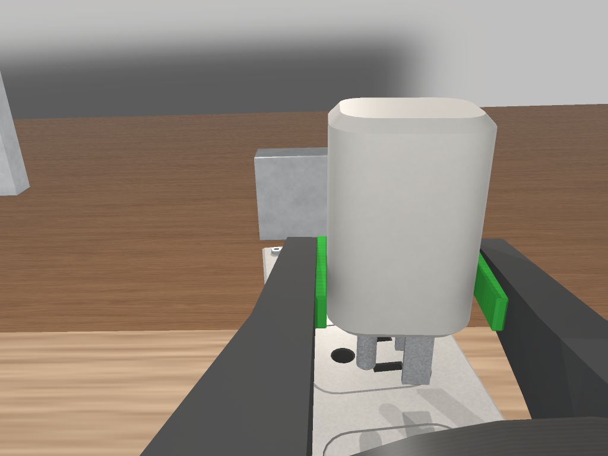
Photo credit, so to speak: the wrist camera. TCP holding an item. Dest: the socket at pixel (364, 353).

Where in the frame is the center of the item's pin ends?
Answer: (389, 365)
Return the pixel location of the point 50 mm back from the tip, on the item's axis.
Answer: (404, 169)
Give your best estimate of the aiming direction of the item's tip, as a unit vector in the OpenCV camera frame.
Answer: [0.01, 0.91, 0.40]
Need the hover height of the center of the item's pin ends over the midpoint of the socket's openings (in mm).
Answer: 7.0 mm
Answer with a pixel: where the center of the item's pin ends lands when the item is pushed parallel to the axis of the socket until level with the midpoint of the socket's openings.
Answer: (388, 388)
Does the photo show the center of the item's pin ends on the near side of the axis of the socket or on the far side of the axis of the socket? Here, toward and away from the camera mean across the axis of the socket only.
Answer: near side
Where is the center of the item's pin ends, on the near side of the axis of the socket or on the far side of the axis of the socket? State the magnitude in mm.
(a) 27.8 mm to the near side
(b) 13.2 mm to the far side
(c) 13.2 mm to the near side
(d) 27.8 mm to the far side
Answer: c
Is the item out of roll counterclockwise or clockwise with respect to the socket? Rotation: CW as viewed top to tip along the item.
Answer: clockwise
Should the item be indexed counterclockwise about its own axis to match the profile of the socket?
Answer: yes
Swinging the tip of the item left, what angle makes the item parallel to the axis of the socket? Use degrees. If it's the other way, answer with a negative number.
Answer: -1
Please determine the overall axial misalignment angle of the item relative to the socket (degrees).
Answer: 1°
